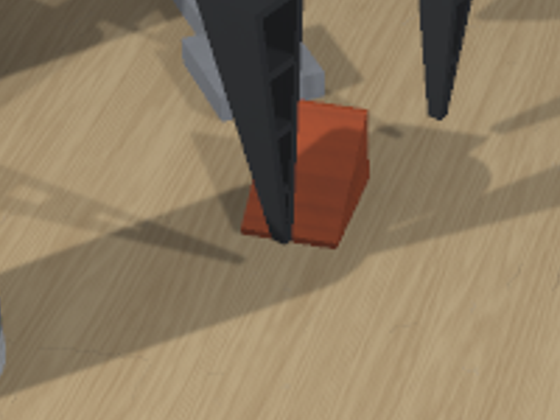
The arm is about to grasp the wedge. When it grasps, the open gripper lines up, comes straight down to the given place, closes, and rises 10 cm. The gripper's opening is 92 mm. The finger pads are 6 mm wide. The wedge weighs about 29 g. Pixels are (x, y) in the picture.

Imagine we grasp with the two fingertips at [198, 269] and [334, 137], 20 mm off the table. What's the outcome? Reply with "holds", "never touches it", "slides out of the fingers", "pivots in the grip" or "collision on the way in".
collision on the way in
